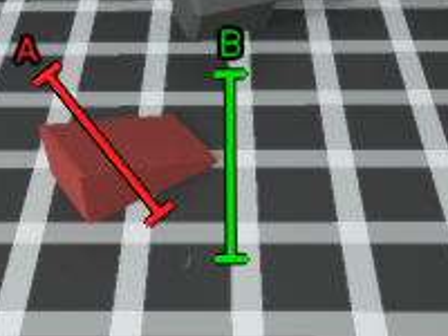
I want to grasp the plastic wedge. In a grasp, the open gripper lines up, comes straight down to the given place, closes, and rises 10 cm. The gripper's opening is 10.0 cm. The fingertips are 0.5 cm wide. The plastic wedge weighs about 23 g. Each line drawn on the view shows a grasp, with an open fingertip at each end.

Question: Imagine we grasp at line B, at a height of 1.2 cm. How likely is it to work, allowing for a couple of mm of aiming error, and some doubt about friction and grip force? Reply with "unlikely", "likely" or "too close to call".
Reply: unlikely
